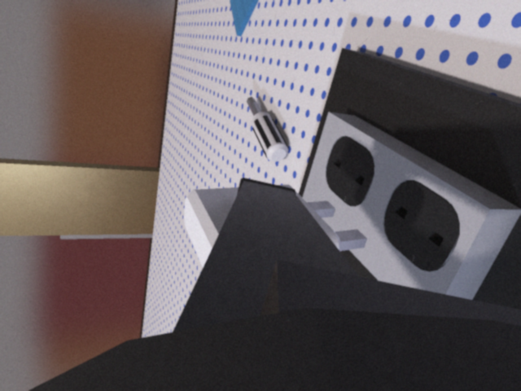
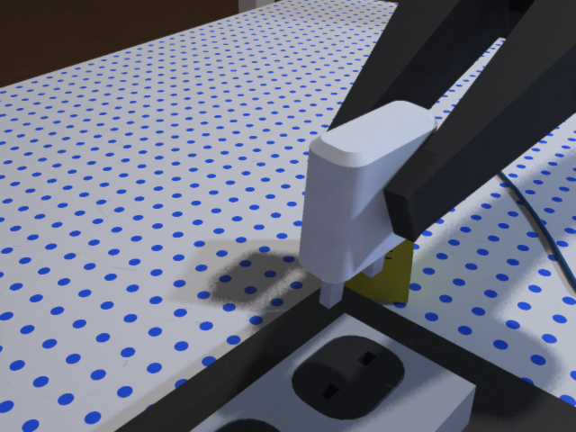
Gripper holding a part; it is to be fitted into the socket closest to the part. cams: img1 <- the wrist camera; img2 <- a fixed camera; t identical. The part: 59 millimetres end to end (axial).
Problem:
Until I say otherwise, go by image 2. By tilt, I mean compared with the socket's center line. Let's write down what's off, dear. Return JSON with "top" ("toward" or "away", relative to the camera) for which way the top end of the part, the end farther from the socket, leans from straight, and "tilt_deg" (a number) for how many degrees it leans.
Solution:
{"top": "toward", "tilt_deg": 3}
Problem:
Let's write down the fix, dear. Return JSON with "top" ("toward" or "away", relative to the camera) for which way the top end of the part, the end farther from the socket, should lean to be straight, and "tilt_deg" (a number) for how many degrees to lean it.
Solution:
{"top": "away", "tilt_deg": 3}
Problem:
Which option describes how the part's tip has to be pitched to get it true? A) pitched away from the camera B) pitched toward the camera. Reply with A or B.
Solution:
B
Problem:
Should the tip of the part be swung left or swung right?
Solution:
It should be swung right.
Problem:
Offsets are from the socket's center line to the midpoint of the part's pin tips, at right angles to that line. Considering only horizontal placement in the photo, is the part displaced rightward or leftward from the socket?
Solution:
It's displaced leftward.
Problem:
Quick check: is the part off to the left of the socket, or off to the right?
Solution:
It's off to the left.
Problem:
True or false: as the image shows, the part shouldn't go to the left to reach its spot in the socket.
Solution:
True
